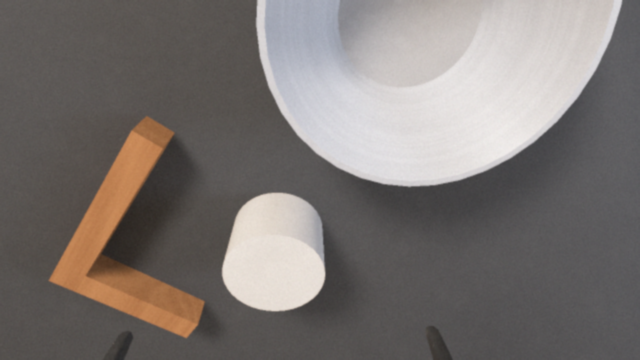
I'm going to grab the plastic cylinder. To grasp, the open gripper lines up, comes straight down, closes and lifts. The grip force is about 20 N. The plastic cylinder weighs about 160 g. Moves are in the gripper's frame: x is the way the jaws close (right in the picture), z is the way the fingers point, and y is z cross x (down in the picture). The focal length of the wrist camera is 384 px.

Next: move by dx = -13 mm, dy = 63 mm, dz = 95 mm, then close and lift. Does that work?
No

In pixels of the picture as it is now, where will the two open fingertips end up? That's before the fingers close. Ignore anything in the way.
[191, 277] and [354, 275]

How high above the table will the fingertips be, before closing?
52 mm

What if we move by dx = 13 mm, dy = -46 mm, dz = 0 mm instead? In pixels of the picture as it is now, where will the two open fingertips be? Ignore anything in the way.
[139, 232] and [487, 229]

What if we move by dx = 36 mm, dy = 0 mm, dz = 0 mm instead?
[233, 333] and [521, 328]

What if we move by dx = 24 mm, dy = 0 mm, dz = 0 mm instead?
[200, 333] and [490, 328]
